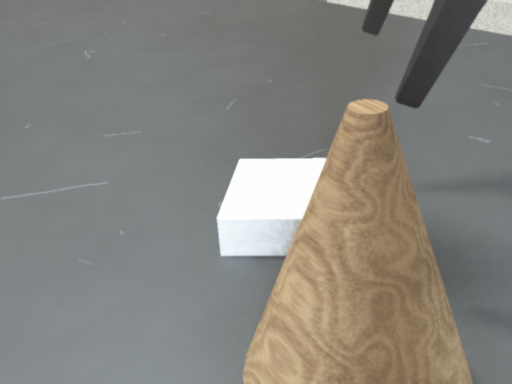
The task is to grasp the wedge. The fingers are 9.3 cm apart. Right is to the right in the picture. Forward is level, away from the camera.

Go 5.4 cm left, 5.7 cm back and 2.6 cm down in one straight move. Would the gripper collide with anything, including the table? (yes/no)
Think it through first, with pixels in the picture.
Path of the gripper's tip: (384, 62) to (256, 191)
Height above the table: 8.4 cm to 5.8 cm
After 3.4 cm, a finger hits the cone at (363, 170).
Answer: yes
